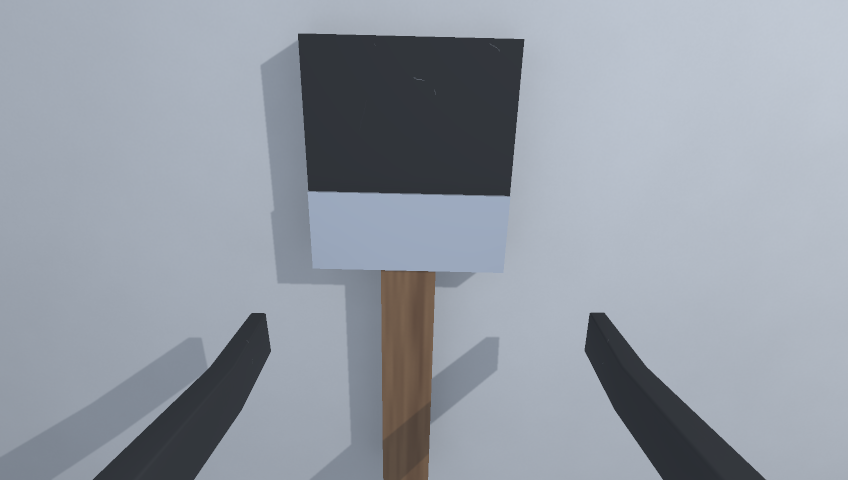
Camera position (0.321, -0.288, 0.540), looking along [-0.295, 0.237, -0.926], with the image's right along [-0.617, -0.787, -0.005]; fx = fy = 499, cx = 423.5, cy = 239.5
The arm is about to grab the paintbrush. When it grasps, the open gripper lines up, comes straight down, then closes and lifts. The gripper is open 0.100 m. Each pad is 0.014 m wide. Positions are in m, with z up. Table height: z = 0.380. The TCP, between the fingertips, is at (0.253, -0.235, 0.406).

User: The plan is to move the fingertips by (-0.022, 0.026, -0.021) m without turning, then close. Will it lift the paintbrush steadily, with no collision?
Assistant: Yes

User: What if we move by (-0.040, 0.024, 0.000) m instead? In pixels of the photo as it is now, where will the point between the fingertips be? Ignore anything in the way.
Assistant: (444, 447)
